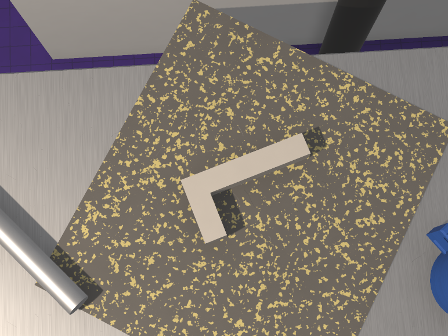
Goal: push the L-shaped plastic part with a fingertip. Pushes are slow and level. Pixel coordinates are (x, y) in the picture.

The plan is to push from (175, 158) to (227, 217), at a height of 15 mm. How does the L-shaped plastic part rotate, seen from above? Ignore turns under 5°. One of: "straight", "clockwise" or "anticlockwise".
anticlockwise
